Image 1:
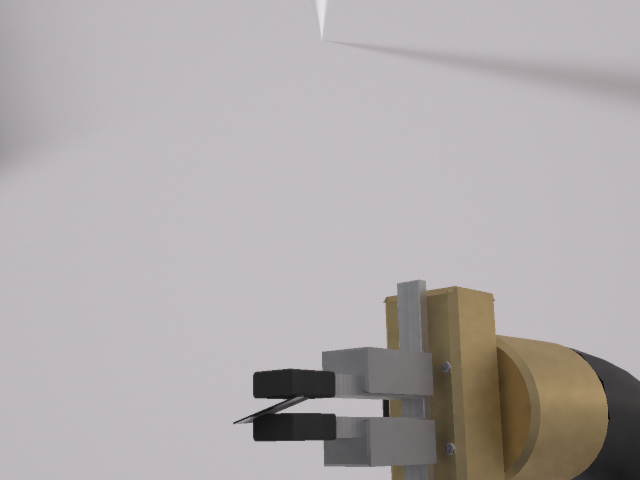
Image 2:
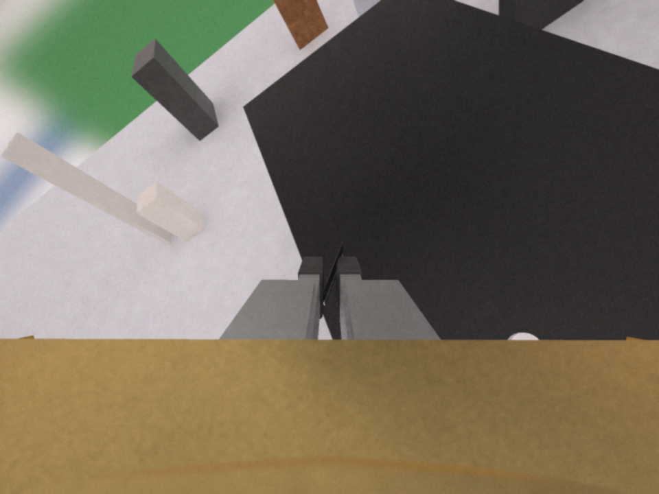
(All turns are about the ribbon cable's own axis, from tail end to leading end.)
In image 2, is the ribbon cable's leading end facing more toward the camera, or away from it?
away
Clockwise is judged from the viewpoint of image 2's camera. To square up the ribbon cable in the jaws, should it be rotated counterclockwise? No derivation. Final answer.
yes
